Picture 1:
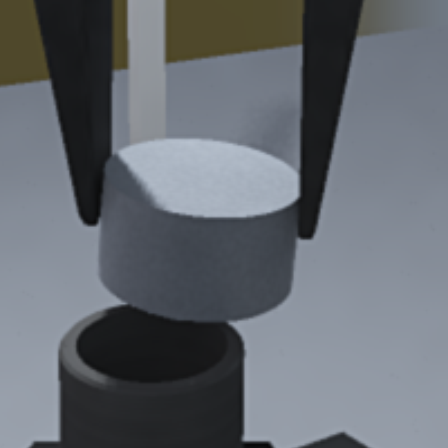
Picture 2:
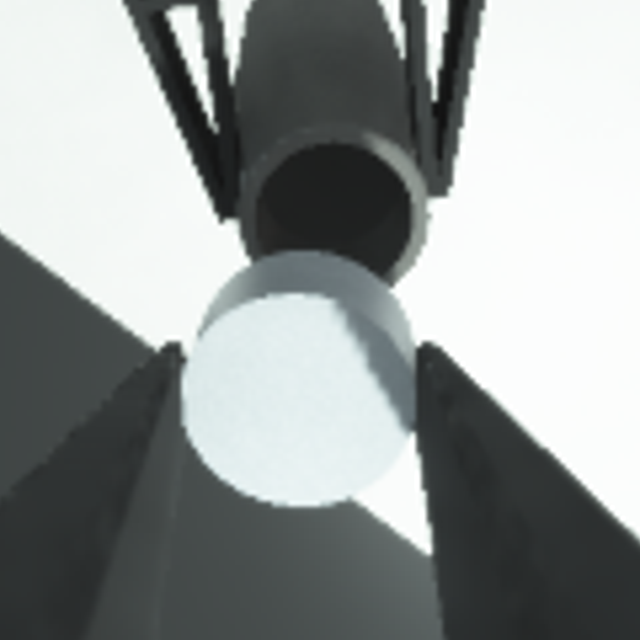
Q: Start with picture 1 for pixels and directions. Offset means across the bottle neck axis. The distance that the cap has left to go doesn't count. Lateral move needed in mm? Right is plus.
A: -5.1 mm

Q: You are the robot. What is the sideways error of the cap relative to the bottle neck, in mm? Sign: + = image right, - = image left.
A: +5.1 mm

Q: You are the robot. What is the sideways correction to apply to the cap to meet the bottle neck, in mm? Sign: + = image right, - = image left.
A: -5.1 mm

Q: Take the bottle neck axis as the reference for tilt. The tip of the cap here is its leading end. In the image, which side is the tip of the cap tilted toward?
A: Left

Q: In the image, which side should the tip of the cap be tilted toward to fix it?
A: Right

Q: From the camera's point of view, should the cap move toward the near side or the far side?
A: Toward the near side.

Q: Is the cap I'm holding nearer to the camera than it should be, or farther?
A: It's farther than it should be.

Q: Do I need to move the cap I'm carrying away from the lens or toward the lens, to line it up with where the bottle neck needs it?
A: I need to move it toward the lens.
